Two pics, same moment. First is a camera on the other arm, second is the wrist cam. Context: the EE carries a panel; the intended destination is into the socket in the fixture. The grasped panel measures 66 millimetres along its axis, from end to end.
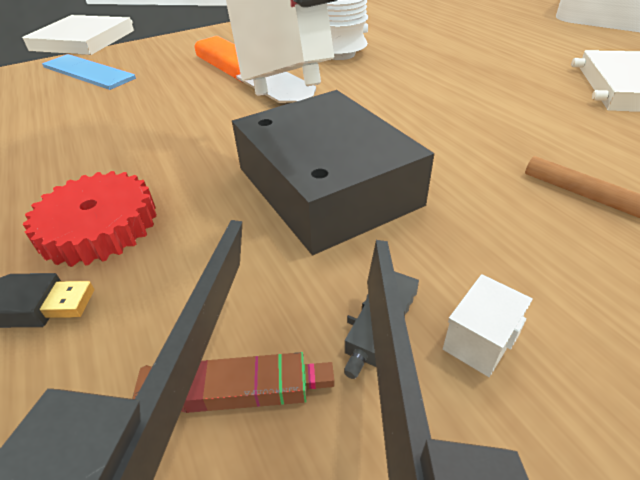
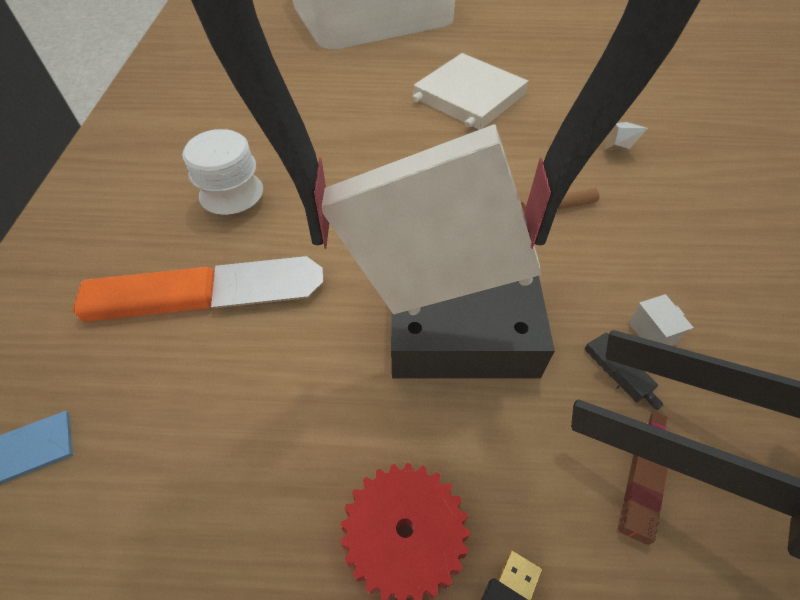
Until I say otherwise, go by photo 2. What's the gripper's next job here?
Swing the panel's rear end 25° to the right, pivoting on its bottom. Shift the panel 2.3 mm to the right. Then guide it straight in.

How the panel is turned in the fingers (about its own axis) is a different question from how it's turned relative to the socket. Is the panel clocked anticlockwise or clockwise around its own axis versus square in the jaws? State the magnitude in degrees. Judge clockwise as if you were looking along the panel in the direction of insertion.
clockwise, 1°
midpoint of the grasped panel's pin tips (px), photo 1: (284, 90)
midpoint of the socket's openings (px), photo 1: (290, 145)
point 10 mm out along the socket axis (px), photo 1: (287, 122)
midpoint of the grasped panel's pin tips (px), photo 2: (468, 296)
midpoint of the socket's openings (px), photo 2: (468, 327)
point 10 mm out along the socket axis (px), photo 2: (470, 315)
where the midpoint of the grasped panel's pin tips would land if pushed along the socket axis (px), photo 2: (463, 326)
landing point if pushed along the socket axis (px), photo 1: (289, 142)

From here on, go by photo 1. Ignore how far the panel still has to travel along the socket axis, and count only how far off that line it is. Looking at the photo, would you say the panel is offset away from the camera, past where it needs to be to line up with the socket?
Yes

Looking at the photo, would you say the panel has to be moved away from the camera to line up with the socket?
No
